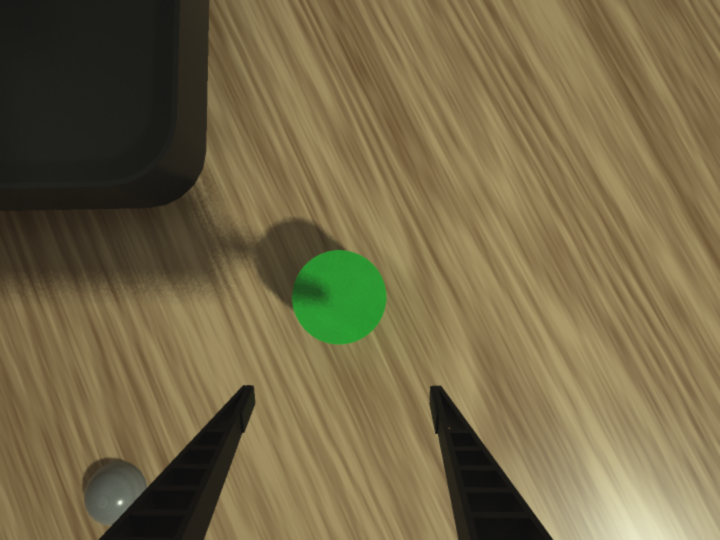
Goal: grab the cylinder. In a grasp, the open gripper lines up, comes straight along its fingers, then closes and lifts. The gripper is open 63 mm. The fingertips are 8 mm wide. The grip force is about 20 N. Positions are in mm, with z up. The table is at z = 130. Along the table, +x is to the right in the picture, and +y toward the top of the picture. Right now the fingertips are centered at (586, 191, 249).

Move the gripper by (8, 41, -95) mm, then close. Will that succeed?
No

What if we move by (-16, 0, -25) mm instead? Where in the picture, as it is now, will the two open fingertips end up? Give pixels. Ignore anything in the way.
(231, 385) and (383, 385)

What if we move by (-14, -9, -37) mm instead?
(242, 403) and (388, 404)
